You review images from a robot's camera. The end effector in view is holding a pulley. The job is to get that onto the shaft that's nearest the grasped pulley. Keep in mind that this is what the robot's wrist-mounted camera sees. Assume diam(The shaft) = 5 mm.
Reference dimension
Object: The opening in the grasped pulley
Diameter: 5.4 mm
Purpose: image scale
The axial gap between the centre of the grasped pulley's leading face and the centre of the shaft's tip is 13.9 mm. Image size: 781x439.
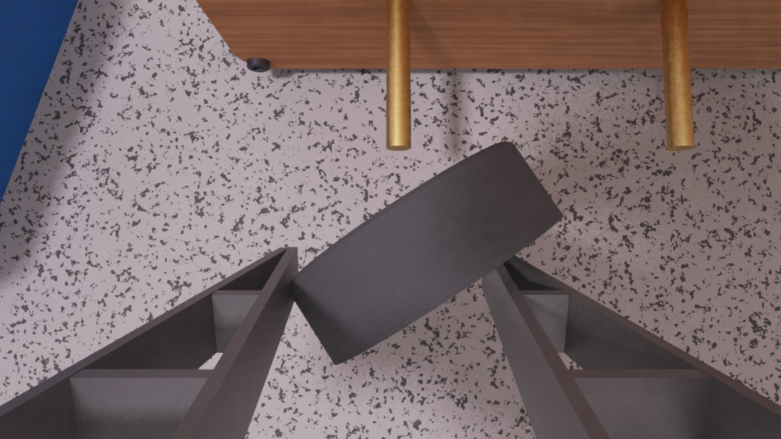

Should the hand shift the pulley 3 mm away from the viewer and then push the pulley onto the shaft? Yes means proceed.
No. Swing the pulley's tail end 33° to the left, pivoting on its leading end. Then make that move, and slide it straight on.
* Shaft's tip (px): [398, 148]
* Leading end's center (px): [399, 215]
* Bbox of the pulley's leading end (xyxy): [286, 138, 510, 287]
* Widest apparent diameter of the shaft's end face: 25 px
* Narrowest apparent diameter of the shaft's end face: 6 px
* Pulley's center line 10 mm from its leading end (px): [428, 259]
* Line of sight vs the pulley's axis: 85°
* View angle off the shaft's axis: 77°
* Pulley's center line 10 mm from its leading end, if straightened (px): [399, 268]
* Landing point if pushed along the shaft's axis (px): [399, 144]
